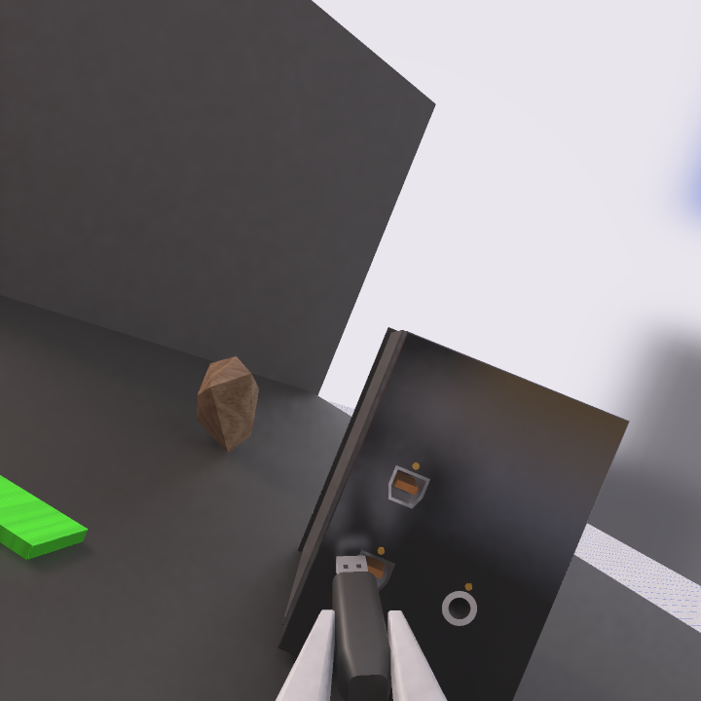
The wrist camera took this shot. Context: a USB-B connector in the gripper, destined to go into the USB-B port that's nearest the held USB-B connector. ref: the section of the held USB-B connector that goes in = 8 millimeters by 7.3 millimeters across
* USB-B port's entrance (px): (372, 572)
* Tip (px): (350, 567)
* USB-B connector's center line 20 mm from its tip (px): (356, 611)
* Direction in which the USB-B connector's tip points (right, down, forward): [-0.07, -0.15, 0.99]
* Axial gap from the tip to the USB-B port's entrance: 2.8 mm
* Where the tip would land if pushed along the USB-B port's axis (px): (350, 563)
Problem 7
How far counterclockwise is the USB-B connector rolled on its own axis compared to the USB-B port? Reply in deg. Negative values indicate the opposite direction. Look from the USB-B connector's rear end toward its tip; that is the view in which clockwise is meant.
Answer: 22
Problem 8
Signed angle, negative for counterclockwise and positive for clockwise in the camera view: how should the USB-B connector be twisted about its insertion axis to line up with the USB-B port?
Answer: 22°
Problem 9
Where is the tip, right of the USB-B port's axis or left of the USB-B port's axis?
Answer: Left
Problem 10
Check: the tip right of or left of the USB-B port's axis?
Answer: Left
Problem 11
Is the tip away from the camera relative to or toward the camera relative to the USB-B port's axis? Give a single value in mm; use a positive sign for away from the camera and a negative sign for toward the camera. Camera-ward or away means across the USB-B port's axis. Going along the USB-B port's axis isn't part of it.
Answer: -2.5
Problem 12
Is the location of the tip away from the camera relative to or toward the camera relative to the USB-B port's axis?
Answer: Toward
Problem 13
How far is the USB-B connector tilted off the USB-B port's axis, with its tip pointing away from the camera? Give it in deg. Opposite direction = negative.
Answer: -8
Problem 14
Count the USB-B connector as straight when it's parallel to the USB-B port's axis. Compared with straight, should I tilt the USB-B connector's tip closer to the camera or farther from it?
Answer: Farther from the camera.
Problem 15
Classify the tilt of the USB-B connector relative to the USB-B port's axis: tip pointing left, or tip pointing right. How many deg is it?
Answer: 5° left
